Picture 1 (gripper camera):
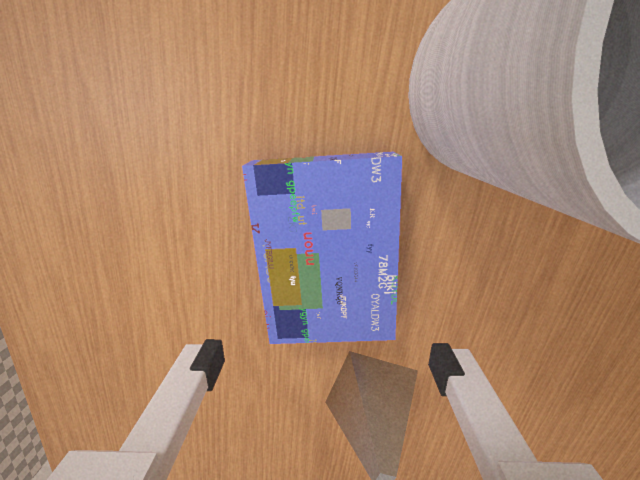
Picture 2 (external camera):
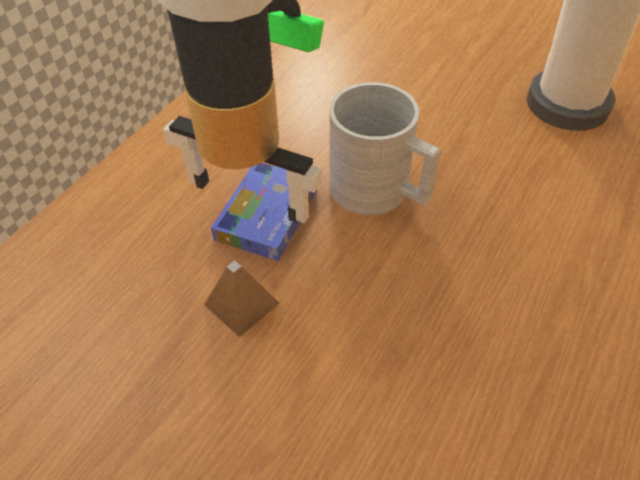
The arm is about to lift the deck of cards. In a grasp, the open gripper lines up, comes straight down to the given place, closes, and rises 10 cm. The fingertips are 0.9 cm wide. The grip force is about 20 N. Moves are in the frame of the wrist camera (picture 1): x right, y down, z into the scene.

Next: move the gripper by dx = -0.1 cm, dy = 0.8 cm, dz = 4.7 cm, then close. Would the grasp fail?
Yes.

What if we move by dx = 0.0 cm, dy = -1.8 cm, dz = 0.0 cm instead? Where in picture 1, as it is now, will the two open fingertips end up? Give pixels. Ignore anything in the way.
(224, 307) and (429, 310)

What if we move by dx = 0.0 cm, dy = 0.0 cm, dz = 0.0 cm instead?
(222, 350) and (428, 353)
